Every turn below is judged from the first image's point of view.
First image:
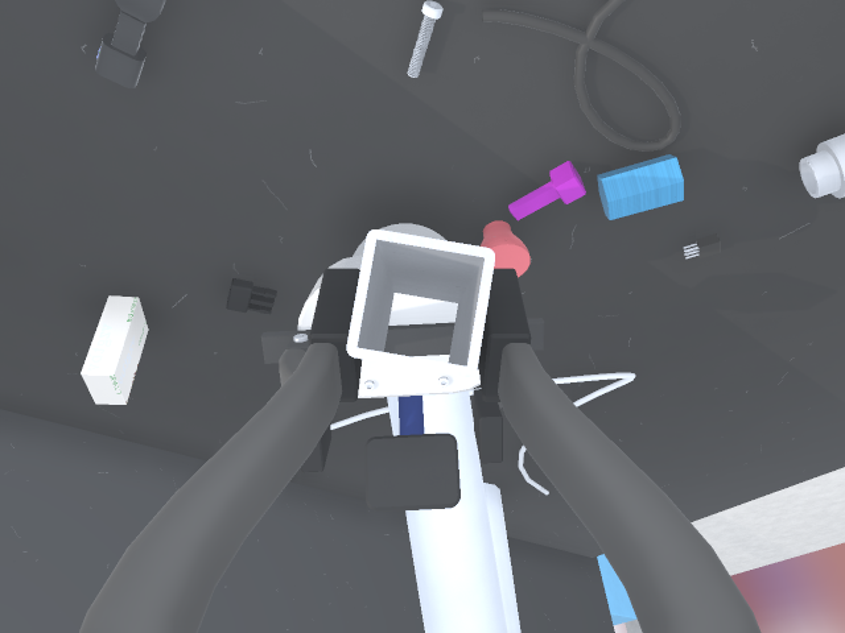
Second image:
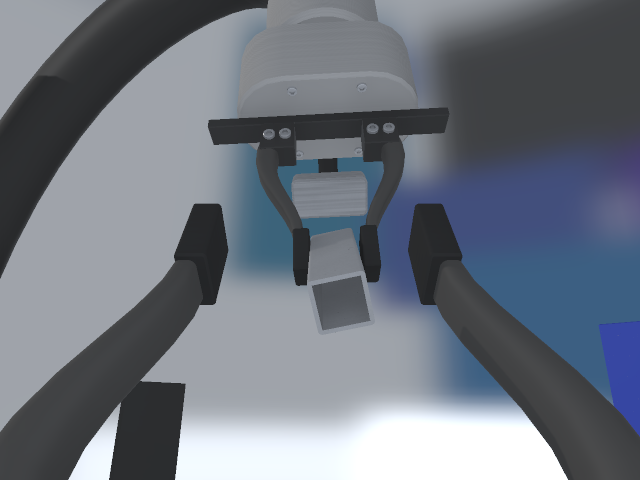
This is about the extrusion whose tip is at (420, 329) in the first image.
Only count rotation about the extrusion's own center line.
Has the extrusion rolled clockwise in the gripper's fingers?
yes
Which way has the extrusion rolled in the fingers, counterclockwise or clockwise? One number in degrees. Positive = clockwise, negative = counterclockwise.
10
